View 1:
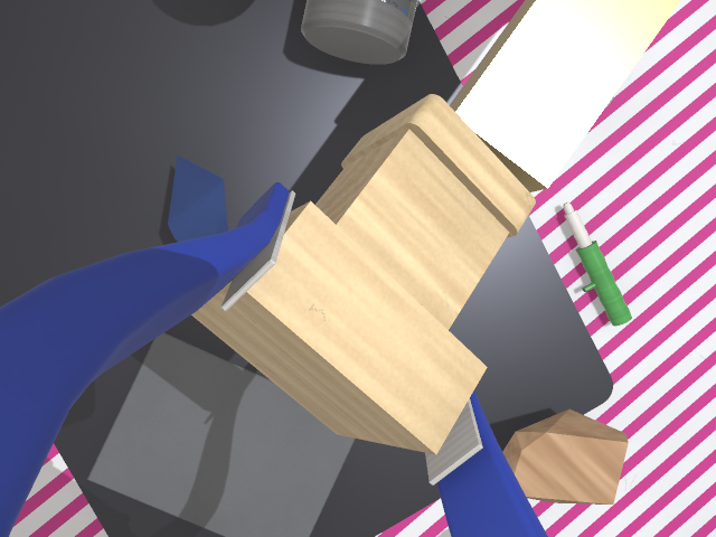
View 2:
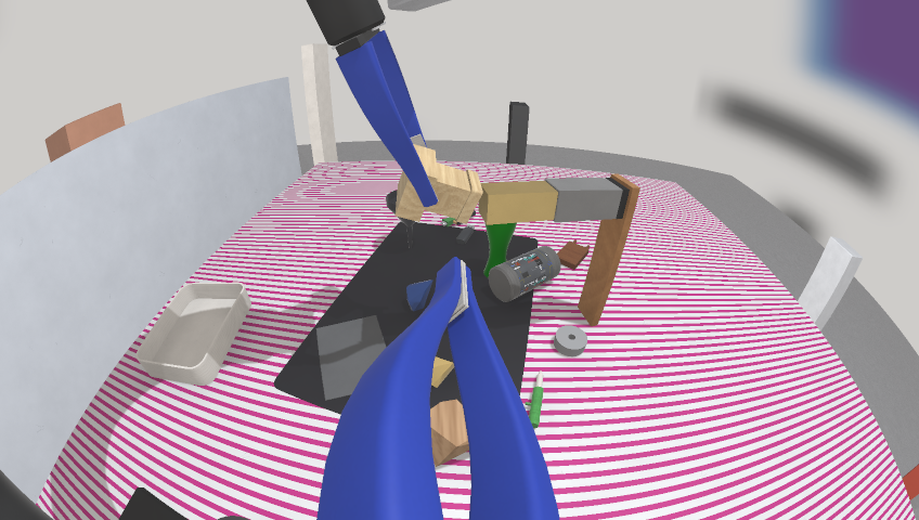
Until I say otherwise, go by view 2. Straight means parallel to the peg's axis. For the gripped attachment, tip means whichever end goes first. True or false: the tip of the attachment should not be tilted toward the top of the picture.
False
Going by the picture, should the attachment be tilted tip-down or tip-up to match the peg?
tip-up
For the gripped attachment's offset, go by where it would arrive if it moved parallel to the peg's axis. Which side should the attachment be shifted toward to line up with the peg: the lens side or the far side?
the lens side
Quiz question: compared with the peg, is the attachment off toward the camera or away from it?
Away from it
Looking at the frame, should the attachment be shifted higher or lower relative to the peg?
Lower
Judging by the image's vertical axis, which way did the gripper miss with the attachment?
Up
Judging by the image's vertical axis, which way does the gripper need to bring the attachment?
Down
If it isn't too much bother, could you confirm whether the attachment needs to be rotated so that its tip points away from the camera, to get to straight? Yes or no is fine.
No
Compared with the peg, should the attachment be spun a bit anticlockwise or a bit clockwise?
anticlockwise
